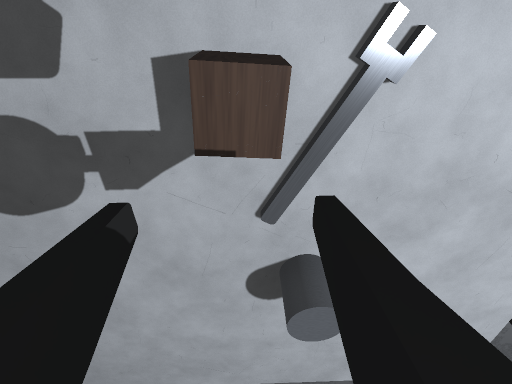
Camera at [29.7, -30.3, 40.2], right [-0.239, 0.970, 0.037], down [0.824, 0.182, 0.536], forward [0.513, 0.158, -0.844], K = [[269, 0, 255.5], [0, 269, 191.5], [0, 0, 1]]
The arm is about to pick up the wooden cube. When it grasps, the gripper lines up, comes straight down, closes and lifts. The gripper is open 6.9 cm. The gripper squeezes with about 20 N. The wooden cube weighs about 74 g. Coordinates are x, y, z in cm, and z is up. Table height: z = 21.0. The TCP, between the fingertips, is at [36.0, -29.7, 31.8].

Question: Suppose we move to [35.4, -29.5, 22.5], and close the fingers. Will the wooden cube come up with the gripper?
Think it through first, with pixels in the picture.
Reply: Open fingertips: [186, 123] and [289, 120]
Their height above the table: 1.5 cm
Way in: clear.
The fingers overlap it by 3.5 cm from their tips.
Width at the pads: 5.0 cm
Once gripped, the pads press on it head-on.
Weight: about 74 g
Center of mass: [239, 102], 1.5 cm horizontally from the middle of where it's gripped
The pads can hold that.
Answer: Yes.
